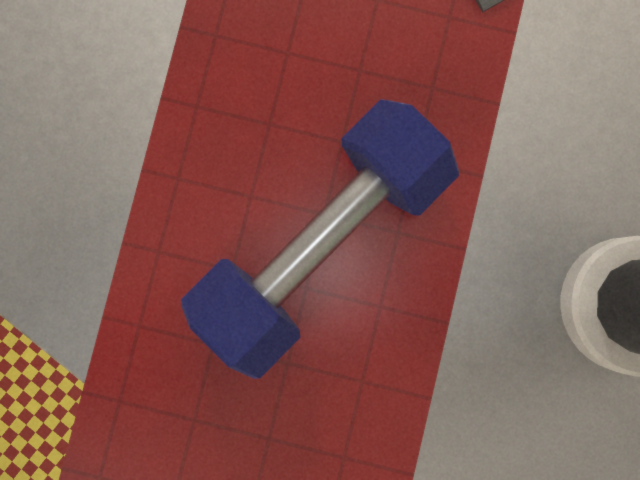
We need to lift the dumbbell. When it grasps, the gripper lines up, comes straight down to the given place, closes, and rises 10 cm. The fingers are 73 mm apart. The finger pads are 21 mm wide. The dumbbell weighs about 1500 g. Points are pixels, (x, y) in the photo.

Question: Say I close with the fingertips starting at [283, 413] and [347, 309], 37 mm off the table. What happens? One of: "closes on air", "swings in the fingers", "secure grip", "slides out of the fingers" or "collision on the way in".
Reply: closes on air
